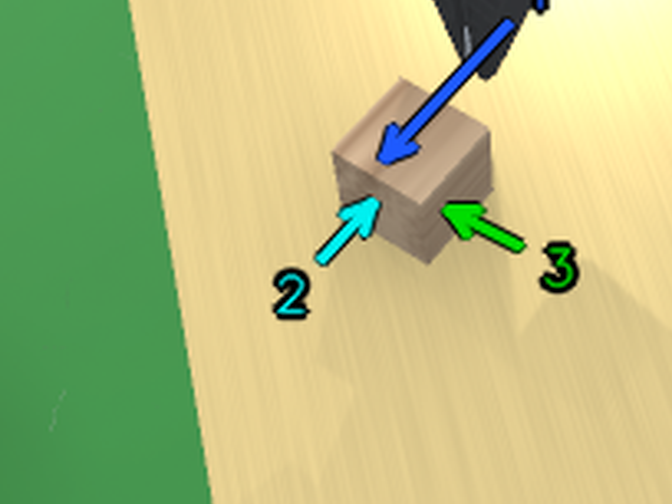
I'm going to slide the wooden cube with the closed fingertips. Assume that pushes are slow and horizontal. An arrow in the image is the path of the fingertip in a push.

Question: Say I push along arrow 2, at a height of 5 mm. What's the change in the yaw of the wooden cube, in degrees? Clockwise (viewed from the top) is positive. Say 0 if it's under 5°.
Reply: 13
